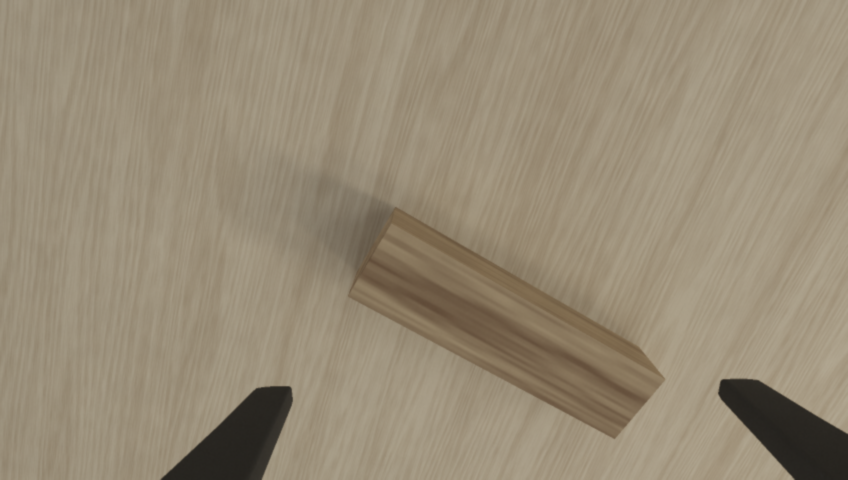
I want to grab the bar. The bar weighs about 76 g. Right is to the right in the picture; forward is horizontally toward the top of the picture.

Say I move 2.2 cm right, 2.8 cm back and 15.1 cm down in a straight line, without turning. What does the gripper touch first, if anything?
The bar
